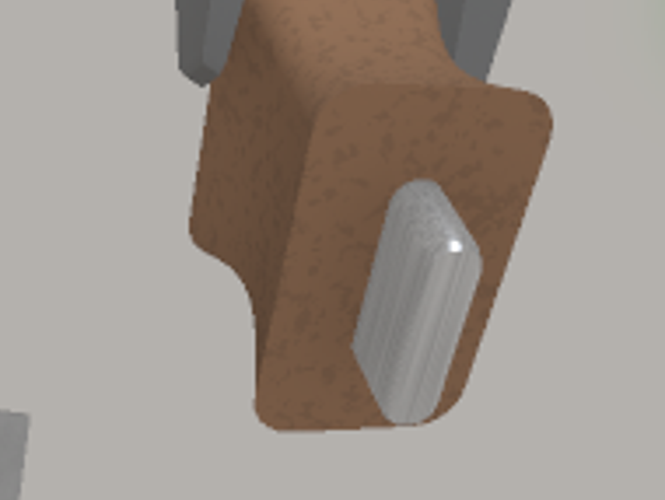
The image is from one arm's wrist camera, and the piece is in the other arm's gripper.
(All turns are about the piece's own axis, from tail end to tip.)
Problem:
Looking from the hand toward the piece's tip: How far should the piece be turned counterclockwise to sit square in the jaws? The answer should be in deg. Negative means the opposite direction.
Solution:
29
